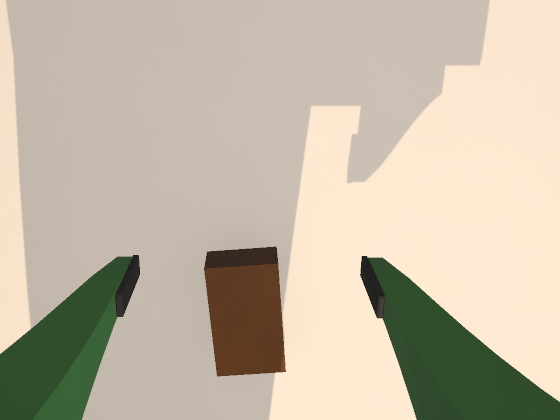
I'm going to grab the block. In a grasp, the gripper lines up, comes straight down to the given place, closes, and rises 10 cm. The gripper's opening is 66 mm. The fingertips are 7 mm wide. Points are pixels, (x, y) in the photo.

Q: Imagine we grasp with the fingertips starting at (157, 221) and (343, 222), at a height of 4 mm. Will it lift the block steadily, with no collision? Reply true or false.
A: false
